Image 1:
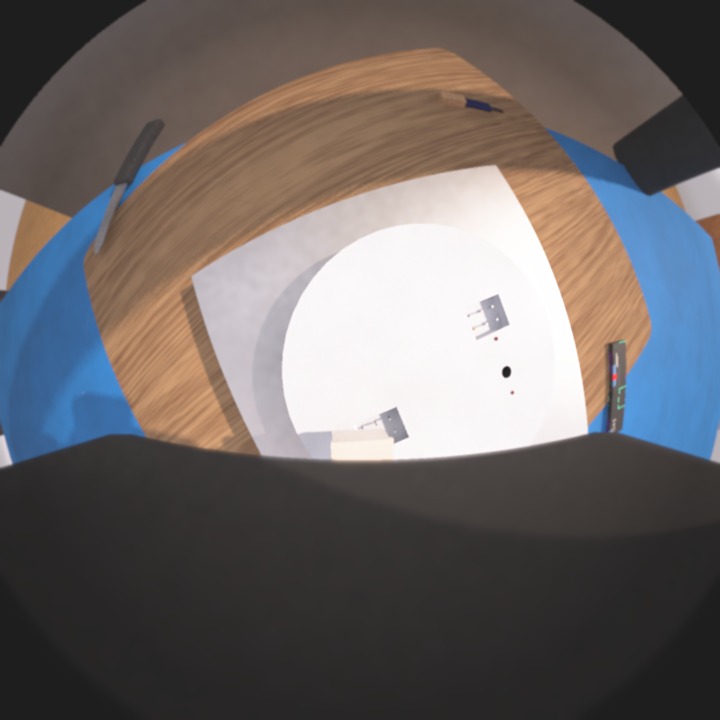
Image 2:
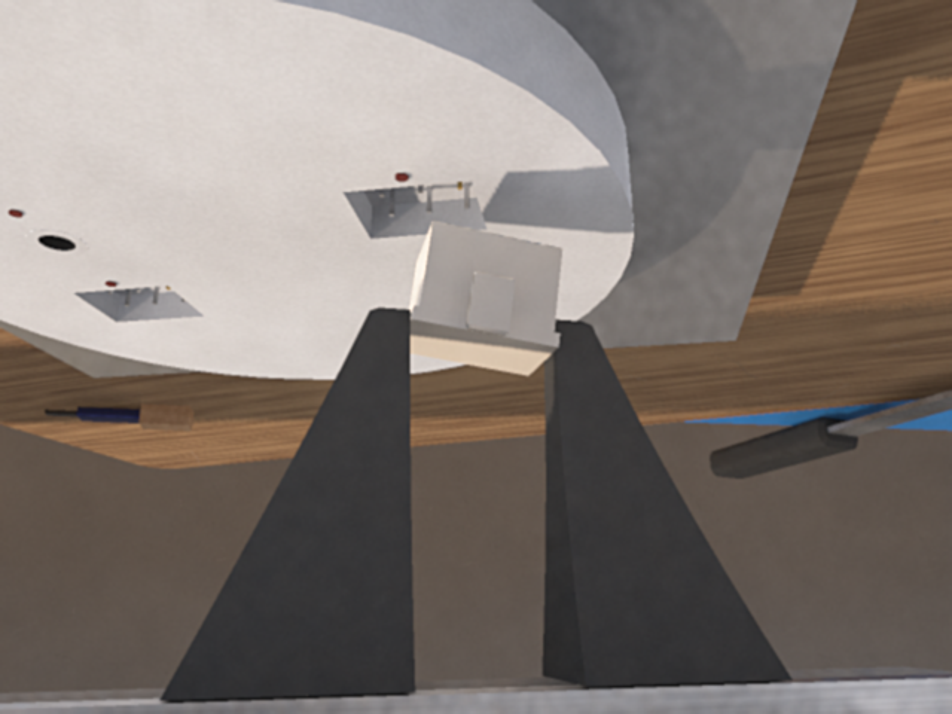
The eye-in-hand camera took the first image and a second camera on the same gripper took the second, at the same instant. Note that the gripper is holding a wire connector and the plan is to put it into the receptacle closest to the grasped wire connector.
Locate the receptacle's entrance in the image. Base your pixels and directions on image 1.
(381, 431)

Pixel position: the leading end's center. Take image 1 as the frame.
(357, 447)

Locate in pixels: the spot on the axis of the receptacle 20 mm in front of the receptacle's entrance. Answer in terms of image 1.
(387, 450)

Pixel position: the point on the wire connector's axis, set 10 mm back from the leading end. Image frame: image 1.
(361, 456)

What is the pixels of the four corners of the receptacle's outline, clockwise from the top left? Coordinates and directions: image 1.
(353, 424), (396, 406), (409, 437), (367, 455)

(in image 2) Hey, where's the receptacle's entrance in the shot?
(417, 211)

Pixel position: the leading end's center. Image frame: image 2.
(487, 253)

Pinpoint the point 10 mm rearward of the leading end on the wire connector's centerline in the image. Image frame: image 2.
(478, 316)

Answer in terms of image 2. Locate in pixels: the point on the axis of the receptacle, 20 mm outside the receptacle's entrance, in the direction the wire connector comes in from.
(415, 333)

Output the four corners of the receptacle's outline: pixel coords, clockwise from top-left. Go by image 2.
(342, 192), (471, 180), (487, 229), (370, 239)

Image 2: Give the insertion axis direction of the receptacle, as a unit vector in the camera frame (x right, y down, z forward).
[0.00, -0.94, 0.34]

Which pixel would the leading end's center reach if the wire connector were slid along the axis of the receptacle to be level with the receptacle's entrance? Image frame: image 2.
(486, 207)

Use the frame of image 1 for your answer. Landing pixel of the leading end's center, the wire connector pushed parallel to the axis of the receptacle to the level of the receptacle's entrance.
(357, 440)

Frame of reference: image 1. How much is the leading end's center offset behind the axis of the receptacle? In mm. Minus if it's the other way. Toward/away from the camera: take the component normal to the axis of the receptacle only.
+2.3

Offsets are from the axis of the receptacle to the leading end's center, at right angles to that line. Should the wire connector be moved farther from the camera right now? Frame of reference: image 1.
No

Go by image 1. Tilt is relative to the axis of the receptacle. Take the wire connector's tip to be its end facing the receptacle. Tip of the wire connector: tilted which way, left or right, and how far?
7° to the left

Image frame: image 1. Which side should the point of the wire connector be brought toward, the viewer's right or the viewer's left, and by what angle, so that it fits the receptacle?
The viewer's right, 7°

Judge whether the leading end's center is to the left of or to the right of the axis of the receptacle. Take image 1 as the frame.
Left

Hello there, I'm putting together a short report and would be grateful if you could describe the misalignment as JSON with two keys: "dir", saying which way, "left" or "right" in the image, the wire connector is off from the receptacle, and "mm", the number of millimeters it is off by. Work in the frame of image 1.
{"dir": "left", "mm": 10.3}

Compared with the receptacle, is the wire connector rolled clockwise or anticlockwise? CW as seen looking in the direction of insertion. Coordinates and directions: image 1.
Clockwise

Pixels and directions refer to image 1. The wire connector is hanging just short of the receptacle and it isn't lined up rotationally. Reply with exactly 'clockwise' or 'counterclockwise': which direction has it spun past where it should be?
clockwise

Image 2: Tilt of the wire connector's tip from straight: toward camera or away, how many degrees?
Toward, 2°

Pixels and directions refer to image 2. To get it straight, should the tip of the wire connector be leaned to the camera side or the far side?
Lean it 2° to the far side.
